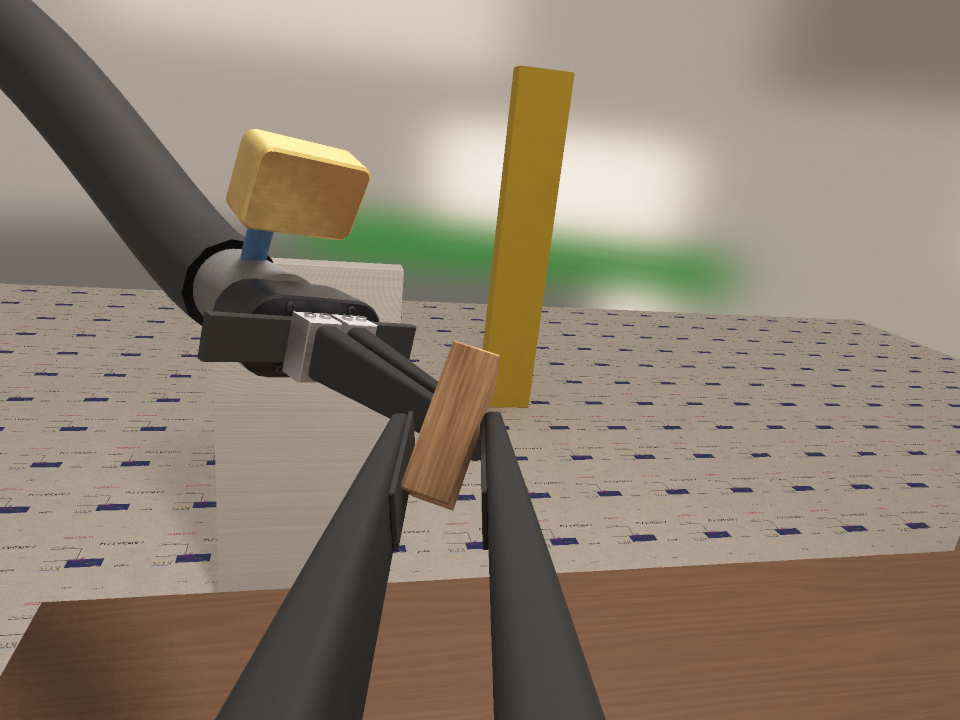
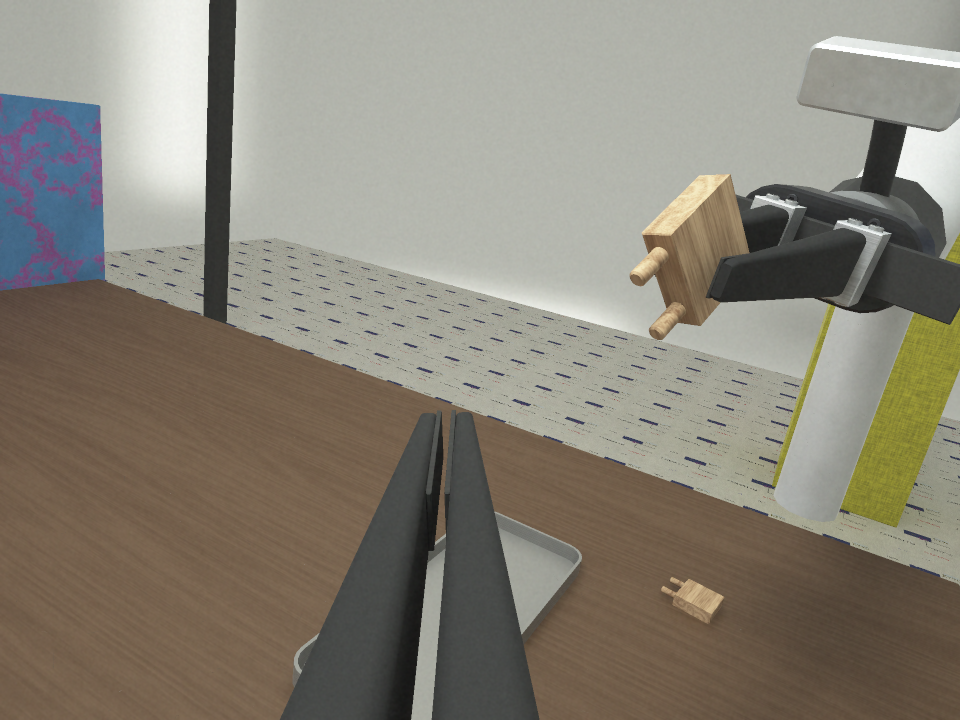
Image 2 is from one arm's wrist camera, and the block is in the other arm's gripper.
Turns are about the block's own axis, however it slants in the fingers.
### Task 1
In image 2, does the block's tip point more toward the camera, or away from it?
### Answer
Toward
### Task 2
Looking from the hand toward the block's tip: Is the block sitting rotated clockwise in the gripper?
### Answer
Yes
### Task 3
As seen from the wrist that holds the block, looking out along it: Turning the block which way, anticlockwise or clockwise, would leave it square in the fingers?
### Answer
Anticlockwise
